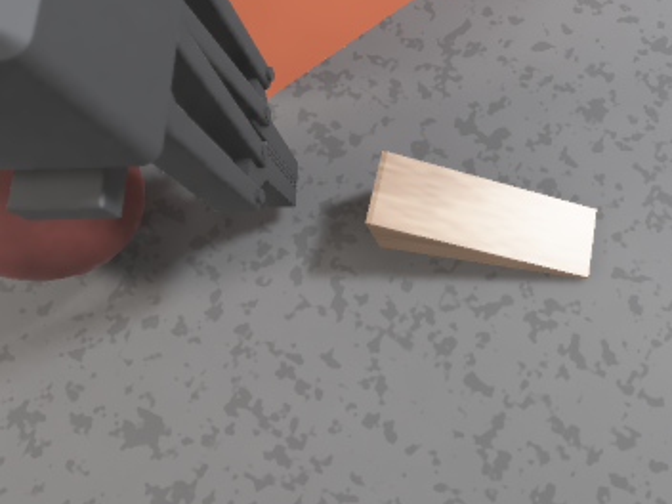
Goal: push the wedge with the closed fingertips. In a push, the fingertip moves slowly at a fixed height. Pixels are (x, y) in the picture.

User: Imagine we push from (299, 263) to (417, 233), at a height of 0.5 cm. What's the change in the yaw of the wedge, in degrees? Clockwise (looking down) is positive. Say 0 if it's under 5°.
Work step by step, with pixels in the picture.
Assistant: In the picture, it goes mostly right.
The center of mass is at (460, 217).
The push's line passes through the center of mass.
Pushing right, through the center of mass, slides it with almost no turn.
Answer: 0
